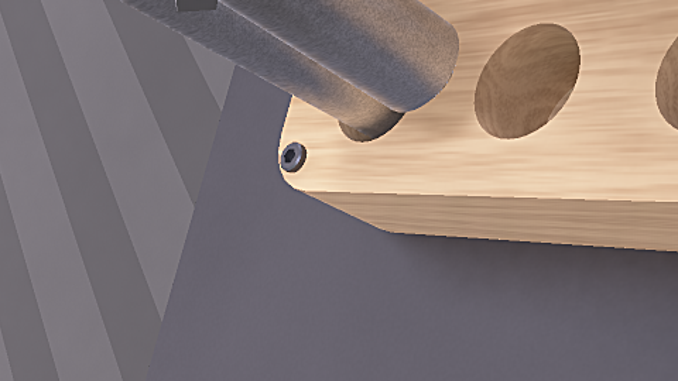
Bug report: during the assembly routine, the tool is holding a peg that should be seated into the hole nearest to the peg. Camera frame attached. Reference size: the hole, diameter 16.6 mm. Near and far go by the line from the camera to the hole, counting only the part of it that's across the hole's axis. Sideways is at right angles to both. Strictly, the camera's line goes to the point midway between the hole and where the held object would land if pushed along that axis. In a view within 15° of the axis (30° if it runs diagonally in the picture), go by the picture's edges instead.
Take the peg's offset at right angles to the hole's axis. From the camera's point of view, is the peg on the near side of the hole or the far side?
The far side.
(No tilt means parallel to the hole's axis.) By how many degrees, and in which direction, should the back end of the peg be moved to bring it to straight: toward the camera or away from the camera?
2°, toward the camera
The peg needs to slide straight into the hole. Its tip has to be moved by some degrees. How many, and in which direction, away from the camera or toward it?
2 degrees, away from the camera.
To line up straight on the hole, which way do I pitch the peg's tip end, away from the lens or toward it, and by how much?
Away from the lens, 2°
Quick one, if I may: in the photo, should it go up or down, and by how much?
Up, 6 mm
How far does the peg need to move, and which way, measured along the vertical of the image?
6 mm toward the top
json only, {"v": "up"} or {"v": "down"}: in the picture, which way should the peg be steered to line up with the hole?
{"v": "up"}
